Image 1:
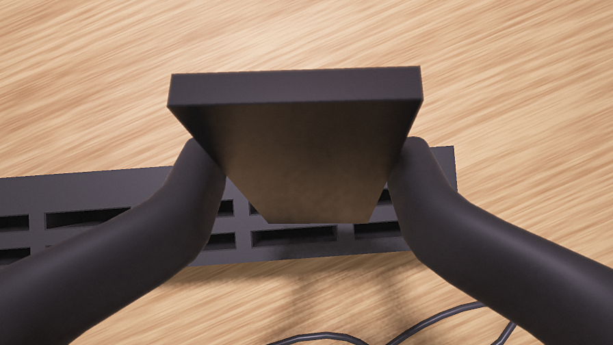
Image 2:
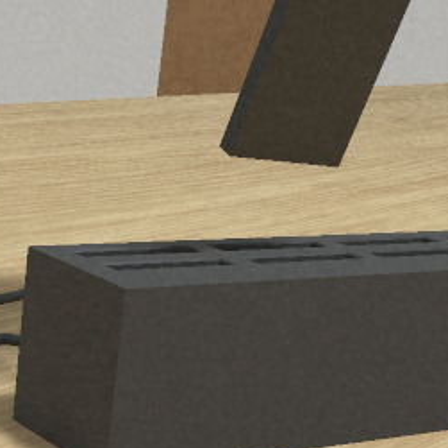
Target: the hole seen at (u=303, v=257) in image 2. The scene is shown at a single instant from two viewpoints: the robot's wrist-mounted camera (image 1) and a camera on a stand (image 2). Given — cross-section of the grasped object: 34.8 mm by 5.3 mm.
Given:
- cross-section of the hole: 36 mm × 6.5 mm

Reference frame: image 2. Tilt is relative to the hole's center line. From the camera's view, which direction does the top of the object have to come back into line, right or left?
Left
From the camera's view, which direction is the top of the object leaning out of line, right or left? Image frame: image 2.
Right
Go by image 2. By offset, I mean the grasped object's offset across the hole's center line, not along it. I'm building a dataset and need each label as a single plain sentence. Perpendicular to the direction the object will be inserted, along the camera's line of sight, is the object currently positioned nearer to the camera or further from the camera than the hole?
It is positioned nearer to the camera.
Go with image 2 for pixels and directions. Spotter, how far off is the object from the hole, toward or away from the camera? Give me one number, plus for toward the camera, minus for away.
+3.7 mm
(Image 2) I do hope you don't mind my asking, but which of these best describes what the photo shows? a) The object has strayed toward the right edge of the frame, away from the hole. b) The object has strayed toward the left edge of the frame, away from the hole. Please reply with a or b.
b
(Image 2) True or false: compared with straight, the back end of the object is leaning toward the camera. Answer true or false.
true
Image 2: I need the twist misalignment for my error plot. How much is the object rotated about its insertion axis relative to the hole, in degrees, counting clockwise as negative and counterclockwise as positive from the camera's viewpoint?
-4°
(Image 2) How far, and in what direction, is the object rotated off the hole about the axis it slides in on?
4 degrees clockwise
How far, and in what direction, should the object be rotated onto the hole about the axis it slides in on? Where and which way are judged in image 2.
4 degrees counterclockwise
